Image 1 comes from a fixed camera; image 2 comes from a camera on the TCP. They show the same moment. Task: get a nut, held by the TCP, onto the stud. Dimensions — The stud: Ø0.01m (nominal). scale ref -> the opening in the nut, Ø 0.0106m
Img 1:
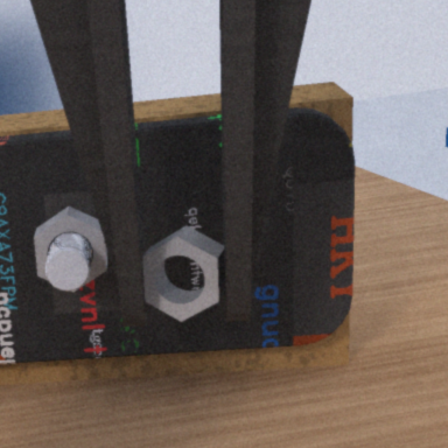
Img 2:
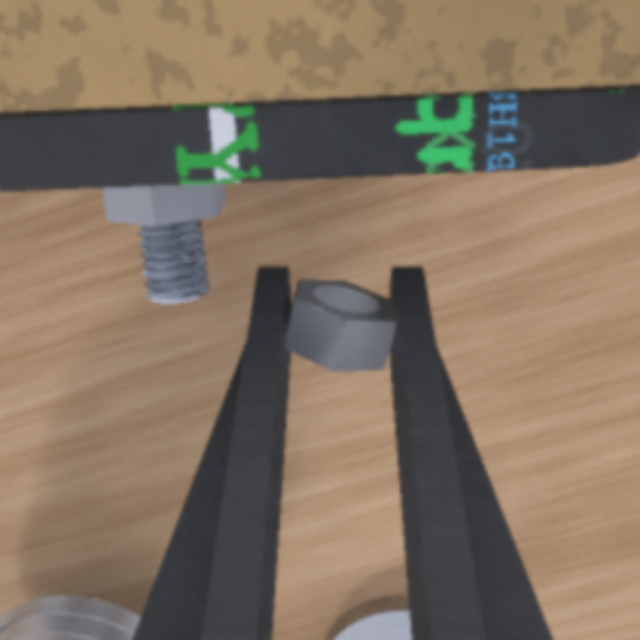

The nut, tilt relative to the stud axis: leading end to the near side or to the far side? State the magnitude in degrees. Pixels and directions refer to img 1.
near side, 2°

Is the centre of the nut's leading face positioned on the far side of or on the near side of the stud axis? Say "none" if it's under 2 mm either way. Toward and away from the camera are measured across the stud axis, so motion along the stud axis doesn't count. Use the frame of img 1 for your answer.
none

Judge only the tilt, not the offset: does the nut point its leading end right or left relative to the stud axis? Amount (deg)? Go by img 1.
right, 15°

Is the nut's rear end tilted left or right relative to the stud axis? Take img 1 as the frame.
left

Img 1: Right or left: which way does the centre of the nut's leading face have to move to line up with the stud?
left

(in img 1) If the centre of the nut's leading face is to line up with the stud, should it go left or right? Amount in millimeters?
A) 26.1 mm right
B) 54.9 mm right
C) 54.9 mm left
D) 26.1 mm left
D

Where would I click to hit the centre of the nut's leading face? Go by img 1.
(188, 267)

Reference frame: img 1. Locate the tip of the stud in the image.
(67, 270)

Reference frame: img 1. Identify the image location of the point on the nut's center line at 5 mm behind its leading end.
(183, 274)

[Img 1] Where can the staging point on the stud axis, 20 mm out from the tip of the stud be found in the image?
(62, 299)

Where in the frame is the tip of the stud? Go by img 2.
(178, 293)

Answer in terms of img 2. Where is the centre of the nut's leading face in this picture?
(346, 298)

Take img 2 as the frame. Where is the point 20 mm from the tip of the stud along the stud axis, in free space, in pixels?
(191, 408)

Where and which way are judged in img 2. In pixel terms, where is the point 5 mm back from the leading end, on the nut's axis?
(339, 327)

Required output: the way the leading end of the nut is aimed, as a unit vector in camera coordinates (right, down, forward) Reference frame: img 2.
[0.23, -0.92, -0.32]

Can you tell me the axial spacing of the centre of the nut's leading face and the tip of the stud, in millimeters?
2.2 mm

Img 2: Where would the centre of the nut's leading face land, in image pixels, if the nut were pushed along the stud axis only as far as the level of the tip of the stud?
(345, 285)

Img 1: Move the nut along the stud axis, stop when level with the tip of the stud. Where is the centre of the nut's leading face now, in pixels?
(188, 264)
